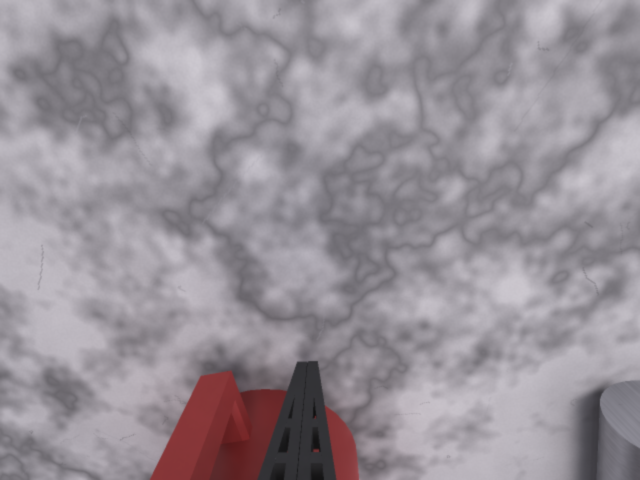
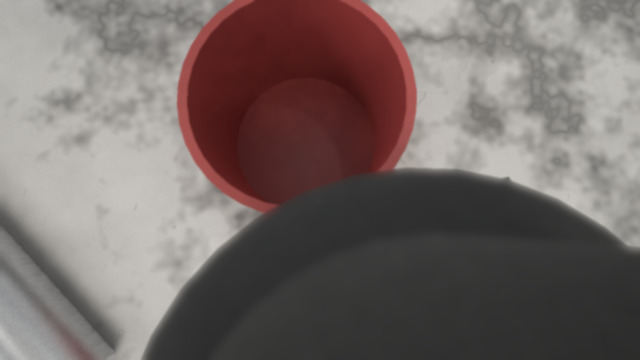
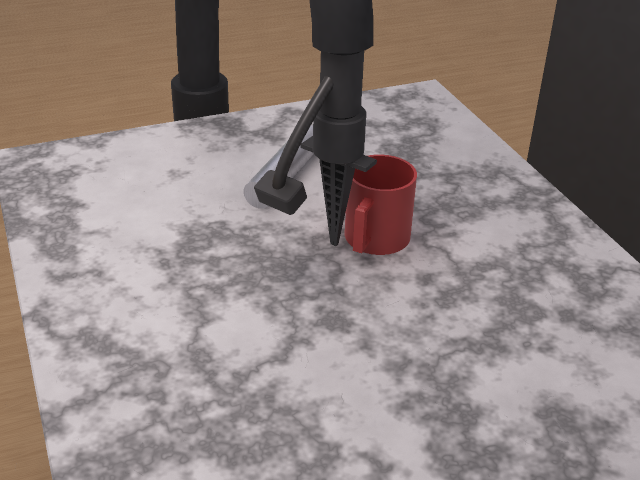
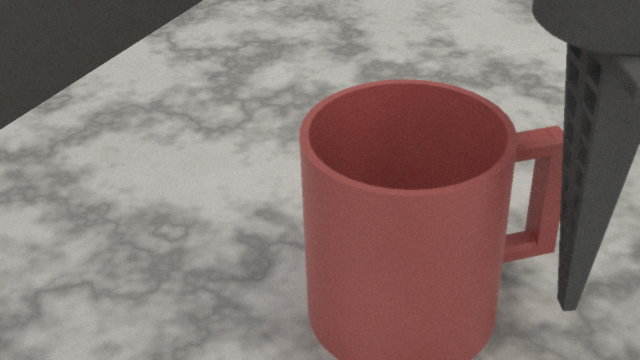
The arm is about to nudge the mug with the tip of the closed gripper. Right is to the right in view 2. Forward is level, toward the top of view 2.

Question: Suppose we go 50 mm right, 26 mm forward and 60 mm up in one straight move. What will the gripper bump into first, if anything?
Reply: The mug
